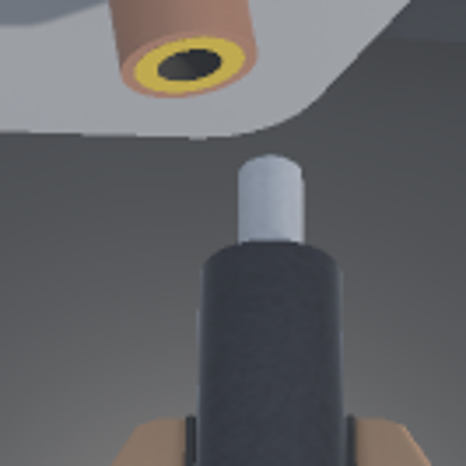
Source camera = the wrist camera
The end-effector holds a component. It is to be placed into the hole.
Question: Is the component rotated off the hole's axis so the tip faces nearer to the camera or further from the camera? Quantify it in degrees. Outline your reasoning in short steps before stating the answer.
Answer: If it were straight, the component would be seen about 67° from end-on
It's seen about 56° from end-on
Its back end leans 67 - 56 = 11° nearer to the camera, so its tip points further from the camera
Answer: further, 11°
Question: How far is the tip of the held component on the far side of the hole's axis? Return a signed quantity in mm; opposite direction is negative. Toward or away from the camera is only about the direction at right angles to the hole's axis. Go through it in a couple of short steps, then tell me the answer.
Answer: Tip at [270, 166], hole at [189, 65]
Gap along the axis ≈ 9.4 mm
Pushed straight in, it lands at [251, 69]
Its miss has a component of 16.0 px further from the camera
Scale that way ≈ 5.28 px/mm
Offset = 16.0 / 5.28 = 3.0 mm
Answer: 3.0
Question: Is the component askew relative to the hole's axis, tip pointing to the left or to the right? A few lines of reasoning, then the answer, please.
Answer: Tip at [270, 166]
20 mm back along its center line: [270, 372]
If it were straight, that would be at [312, 385]
The difference has a component of 39.5 px to the left
At about 12.12 px/mm, that's 39.5 / 12.12 = 3.3 mm
Its back end leans asin(3.3 / 20) = 9° that way, so its tip points to the right
Answer: right
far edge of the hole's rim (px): [193, 80]
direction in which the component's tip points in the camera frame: [0.00, -0.90, 0.43]
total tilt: 15°
